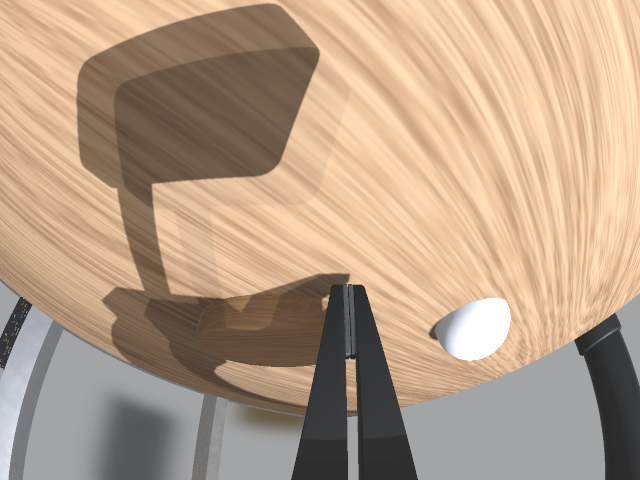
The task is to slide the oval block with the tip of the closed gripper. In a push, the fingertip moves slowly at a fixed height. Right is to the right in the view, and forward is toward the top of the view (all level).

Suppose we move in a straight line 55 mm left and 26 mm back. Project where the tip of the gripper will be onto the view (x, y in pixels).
[234, 313]

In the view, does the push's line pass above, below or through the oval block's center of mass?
Above it

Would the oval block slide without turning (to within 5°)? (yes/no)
no
